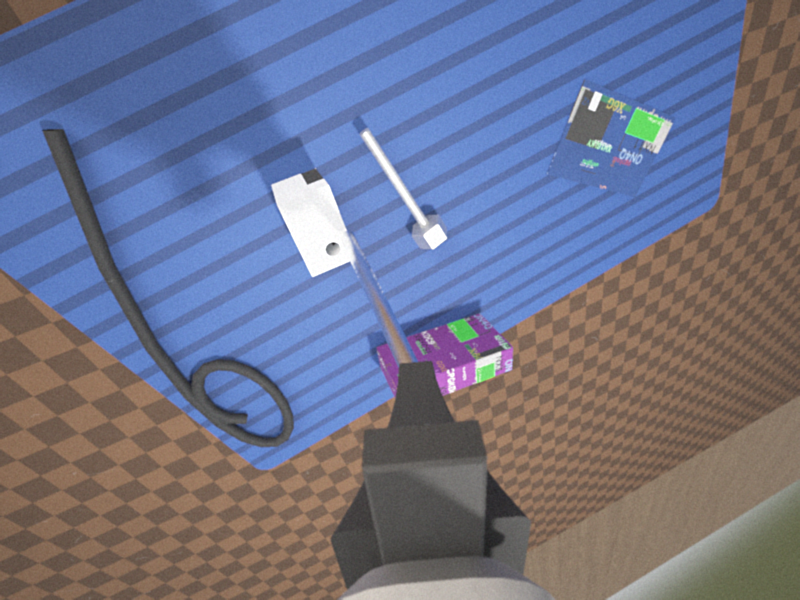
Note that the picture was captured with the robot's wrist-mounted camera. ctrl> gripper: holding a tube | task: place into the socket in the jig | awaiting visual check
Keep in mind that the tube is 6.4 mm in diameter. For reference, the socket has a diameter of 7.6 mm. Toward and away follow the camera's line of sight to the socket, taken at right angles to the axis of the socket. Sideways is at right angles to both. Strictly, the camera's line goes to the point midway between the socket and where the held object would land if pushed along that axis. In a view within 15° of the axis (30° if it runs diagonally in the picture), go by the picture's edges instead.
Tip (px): (347, 236)
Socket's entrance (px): (333, 249)
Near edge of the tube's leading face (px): (344, 231)
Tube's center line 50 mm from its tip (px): (381, 308)
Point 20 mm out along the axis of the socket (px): (342, 266)
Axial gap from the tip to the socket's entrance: 7.3 mm
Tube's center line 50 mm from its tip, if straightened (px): (379, 287)
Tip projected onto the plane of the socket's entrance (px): (343, 230)
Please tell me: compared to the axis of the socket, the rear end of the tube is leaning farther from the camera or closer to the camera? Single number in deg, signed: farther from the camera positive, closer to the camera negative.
10
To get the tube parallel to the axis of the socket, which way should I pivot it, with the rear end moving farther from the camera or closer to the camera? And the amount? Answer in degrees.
Closer, 10°
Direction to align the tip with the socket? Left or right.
Left
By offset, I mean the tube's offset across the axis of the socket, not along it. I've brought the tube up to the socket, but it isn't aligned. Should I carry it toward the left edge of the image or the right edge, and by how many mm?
The left edge, 8.6 mm
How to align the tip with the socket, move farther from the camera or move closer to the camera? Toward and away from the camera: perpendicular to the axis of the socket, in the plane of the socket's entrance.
Farther
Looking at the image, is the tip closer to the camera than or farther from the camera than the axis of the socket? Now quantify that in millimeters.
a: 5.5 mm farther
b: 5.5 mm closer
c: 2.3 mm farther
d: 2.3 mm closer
b
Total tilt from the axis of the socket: 11°
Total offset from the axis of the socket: 10.2 mm
